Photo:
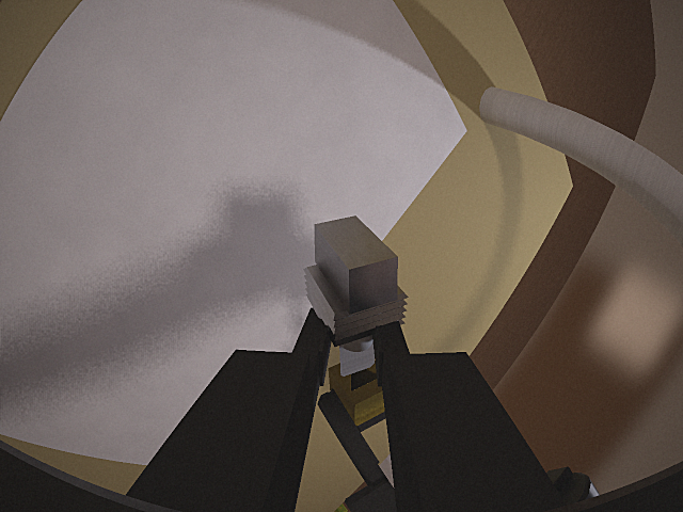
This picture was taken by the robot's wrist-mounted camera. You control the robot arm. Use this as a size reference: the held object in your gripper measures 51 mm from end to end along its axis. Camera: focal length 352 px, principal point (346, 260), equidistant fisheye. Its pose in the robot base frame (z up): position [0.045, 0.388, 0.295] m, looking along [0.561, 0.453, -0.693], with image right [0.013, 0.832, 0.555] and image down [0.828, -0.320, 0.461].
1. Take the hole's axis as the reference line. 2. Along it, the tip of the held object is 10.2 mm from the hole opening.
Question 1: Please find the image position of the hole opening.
(361, 376)

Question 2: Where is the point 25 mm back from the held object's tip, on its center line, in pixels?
(353, 314)

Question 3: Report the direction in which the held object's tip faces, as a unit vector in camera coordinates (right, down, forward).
[0.02, 0.83, 0.55]

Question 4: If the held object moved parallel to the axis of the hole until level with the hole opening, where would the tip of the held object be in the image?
(353, 382)

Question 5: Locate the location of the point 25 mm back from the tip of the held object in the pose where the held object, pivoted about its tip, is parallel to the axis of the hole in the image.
(353, 314)

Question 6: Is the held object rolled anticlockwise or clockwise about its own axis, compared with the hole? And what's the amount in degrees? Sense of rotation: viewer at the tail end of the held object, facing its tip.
7° clockwise

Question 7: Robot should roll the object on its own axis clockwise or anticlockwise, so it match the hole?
anticlockwise

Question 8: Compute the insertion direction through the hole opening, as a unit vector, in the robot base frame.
[1.00, 0.00, 0.00]

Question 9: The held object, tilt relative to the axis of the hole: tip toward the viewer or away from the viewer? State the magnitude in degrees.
0°

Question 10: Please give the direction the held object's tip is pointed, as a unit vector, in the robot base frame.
[1.00, 0.00, 0.01]

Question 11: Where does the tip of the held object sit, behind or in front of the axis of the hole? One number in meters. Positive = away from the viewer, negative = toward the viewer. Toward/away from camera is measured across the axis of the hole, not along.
-0.0032
